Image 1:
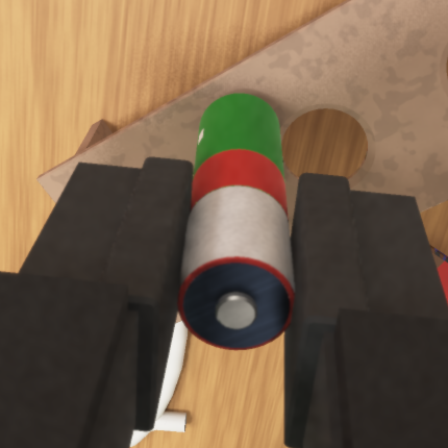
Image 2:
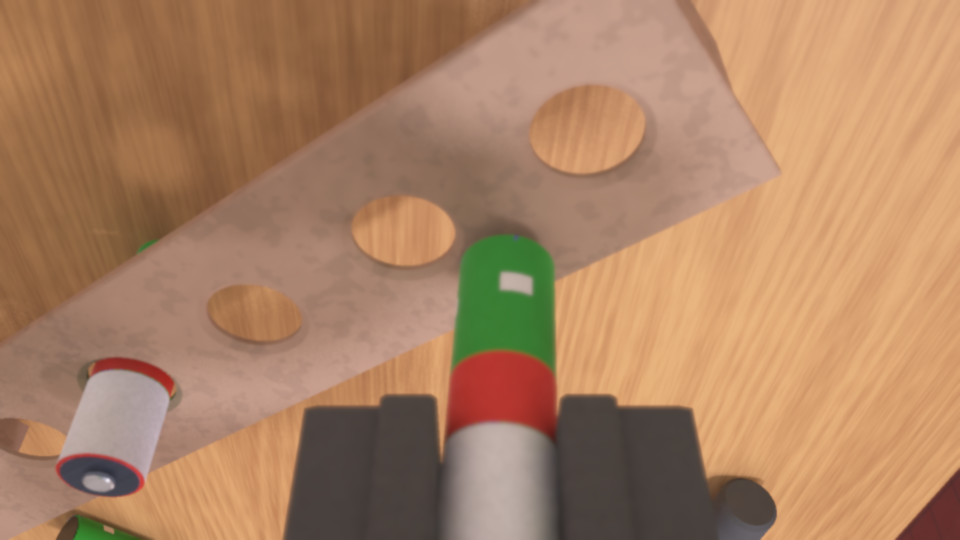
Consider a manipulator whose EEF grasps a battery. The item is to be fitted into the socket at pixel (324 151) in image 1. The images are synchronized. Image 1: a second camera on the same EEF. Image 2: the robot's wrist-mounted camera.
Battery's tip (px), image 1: x=239, y=129
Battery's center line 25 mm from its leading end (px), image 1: x=238, y=201
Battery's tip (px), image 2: x=507, y=267
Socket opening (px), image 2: x=402, y=239
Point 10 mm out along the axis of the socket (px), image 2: x=398, y=288
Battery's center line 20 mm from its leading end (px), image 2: x=503, y=372
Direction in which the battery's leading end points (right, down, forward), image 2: [0.05, -0.71, 0.70]
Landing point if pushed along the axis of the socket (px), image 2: x=507, y=255
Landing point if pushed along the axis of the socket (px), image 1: x=240, y=124
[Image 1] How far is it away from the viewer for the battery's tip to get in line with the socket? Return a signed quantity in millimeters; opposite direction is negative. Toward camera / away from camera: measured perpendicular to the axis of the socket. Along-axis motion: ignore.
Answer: 5.2
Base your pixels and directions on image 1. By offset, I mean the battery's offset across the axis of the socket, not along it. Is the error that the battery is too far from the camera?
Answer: No
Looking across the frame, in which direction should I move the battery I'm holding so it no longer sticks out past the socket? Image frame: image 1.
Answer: To the right.
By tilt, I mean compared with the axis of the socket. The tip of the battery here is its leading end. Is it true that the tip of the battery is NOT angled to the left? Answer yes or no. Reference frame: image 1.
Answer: no
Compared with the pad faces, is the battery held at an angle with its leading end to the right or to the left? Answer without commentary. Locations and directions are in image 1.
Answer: Left
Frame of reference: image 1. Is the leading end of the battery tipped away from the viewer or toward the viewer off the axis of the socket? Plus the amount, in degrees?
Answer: Toward, 1°
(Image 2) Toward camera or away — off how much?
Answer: 2.9 mm away from the camera.
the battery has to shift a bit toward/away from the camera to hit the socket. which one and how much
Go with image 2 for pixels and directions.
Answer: toward, 2.9 mm
